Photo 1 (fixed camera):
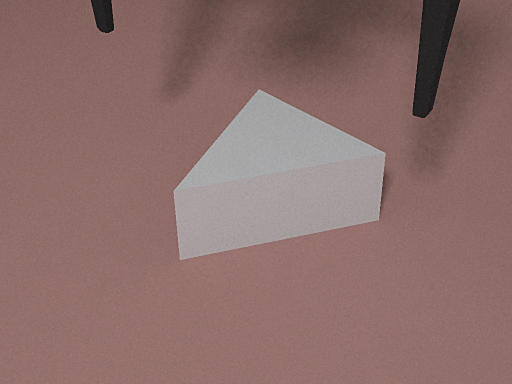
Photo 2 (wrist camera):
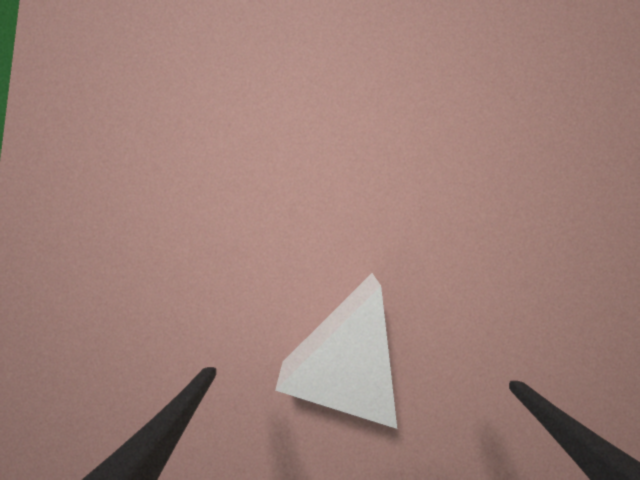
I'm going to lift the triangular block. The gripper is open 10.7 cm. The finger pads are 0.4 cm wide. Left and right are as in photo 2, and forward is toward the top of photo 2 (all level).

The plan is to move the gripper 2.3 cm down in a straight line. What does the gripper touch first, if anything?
Nothing
